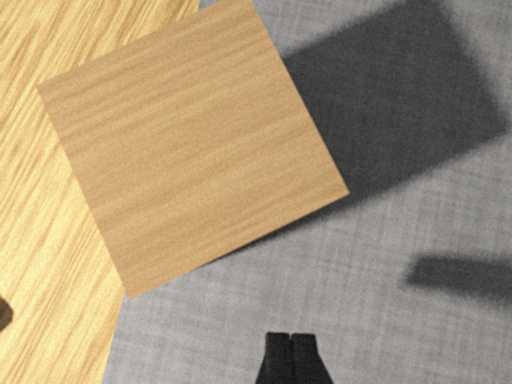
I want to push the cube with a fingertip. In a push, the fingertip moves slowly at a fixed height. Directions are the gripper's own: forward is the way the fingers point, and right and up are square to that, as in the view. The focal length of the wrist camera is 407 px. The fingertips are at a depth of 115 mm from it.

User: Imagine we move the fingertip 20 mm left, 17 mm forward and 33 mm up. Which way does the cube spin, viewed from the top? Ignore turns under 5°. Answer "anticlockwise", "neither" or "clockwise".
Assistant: neither
